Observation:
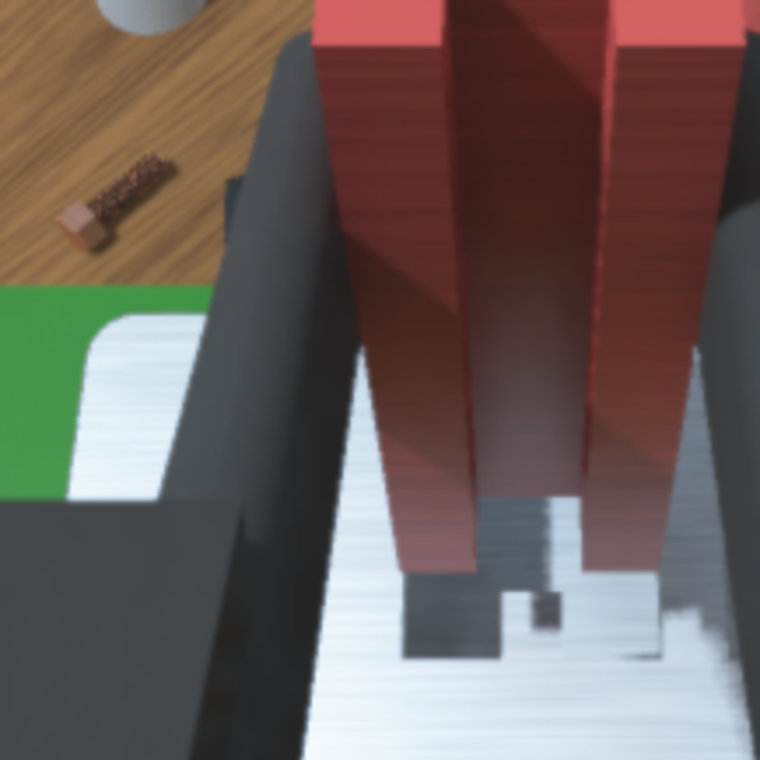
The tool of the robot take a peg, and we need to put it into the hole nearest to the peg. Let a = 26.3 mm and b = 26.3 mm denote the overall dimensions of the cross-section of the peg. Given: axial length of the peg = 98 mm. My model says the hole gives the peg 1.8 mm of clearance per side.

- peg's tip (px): (528,448)
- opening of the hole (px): (532,530)
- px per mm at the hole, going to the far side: 8.3
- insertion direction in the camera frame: [0.01, 0.57, 0.82]
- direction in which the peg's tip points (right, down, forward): [0.00, 0.57, 0.82]
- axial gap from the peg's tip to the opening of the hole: 29.6 mm
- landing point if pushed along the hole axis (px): (530,544)
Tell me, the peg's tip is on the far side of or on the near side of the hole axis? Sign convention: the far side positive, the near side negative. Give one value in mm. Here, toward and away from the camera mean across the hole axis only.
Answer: -1.6
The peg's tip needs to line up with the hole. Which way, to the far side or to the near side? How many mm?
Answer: 1.6 mm to the far side
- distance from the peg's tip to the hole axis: 1.6 mm
